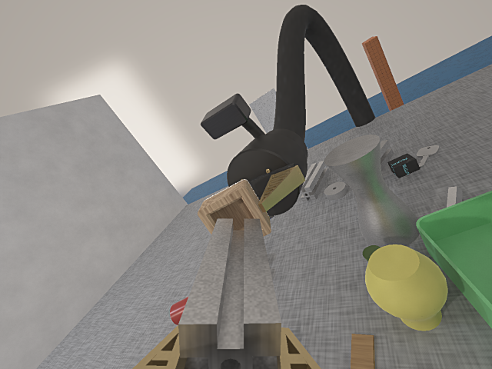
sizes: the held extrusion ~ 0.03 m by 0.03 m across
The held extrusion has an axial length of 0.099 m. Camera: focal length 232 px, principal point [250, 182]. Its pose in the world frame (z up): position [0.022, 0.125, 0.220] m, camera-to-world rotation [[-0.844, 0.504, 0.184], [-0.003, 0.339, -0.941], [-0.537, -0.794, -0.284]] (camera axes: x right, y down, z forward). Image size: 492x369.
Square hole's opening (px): [234, 222]
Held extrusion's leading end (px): [238, 238]
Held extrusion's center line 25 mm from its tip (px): [237, 254]
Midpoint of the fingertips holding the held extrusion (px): [233, 335]
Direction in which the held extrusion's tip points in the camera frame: [-0.03, -0.15, 0.99]
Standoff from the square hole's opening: 31.1 mm
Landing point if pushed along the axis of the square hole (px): [241, 218]

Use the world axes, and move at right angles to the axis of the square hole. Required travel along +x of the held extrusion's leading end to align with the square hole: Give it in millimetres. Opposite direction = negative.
6.4

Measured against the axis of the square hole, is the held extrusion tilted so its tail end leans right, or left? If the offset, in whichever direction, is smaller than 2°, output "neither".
neither

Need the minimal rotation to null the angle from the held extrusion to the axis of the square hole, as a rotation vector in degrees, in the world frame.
[-7, 0, -7]

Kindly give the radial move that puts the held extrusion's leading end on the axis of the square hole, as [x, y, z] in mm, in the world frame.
[6.4, 0.0, 0.0]

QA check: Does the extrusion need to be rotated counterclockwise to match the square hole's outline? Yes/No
Yes

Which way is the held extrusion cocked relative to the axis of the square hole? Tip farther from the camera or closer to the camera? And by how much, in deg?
10° farther

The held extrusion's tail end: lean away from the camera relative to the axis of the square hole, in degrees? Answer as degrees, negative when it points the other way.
-10

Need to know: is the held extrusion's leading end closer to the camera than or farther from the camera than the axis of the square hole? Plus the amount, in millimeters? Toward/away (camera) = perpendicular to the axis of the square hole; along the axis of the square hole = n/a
4.2 mm closer

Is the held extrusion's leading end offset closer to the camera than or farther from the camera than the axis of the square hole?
Closer
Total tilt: 10°
